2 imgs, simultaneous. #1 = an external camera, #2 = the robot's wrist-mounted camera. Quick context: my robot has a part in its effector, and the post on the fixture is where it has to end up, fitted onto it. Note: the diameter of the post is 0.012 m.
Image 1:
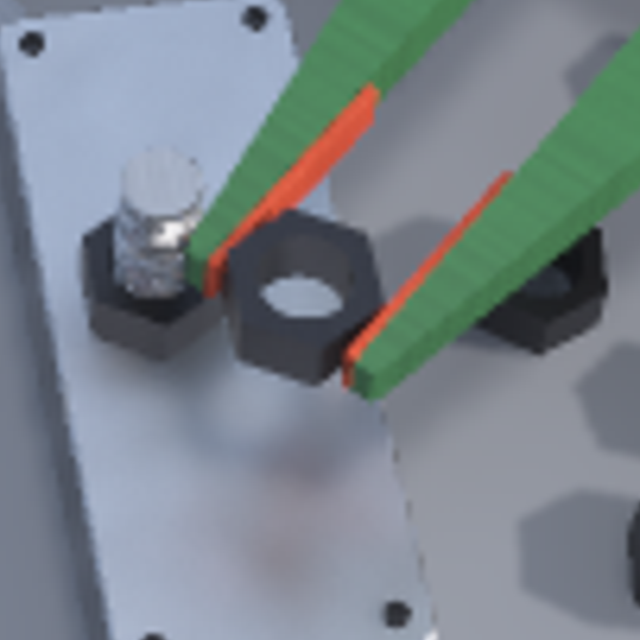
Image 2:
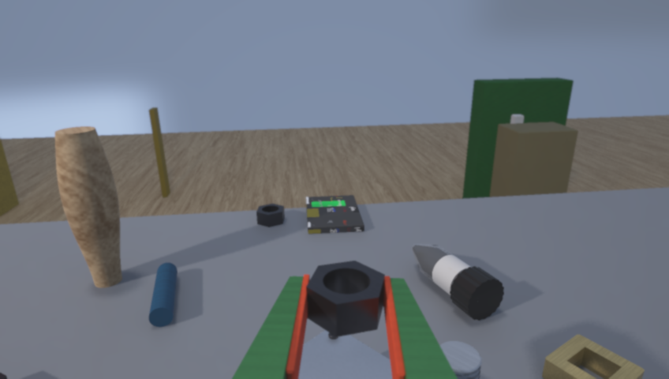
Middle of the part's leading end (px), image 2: [346, 312]
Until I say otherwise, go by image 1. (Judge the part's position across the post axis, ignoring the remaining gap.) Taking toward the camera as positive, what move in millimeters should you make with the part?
-22 mm
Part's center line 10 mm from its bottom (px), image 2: [346, 281]
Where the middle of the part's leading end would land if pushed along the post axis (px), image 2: [346, 330]
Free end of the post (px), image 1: [163, 182]
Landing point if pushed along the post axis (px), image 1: [294, 341]
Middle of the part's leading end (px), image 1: [299, 317]
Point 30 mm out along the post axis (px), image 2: [469, 252]
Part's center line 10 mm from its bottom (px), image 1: [305, 277]
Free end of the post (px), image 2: [458, 355]
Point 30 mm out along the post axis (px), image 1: [176, 57]
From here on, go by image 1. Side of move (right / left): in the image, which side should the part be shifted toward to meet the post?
Left
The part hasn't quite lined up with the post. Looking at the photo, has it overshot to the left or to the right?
It has overshot to the right.
